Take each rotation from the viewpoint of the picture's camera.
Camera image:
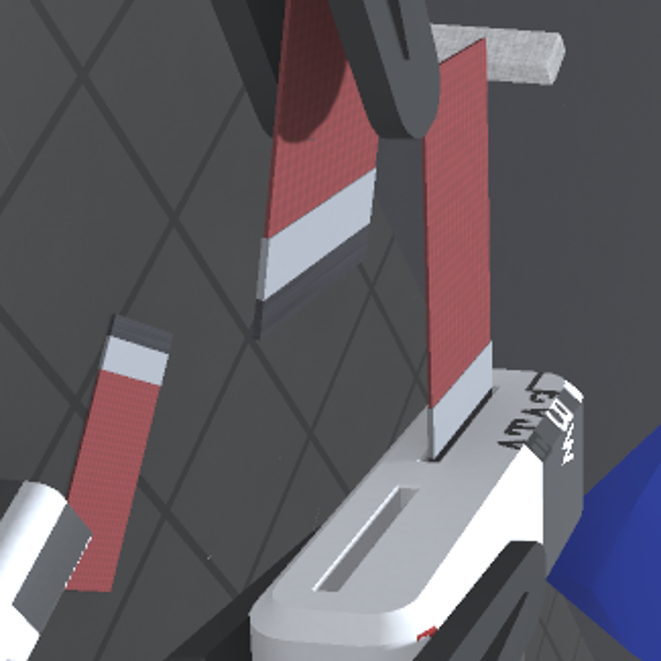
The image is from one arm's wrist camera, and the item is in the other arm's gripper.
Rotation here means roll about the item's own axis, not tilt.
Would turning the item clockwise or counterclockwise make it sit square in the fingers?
counterclockwise
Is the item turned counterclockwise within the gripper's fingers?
no
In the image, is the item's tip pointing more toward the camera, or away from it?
away
